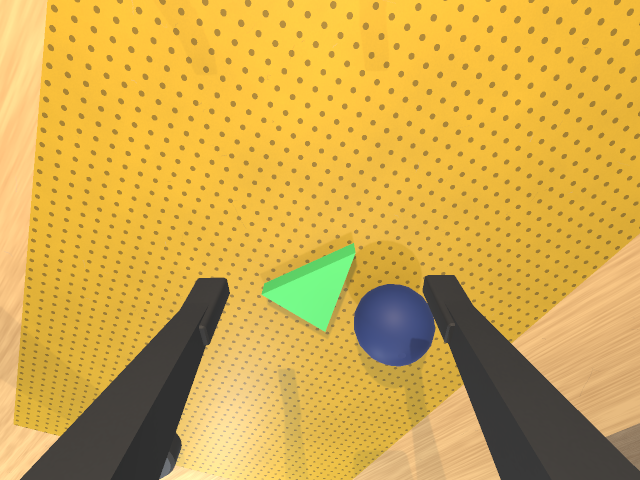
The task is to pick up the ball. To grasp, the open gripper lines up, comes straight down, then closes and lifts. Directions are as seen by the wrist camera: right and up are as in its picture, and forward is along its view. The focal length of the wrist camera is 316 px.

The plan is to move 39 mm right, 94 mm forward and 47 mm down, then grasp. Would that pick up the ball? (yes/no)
yes
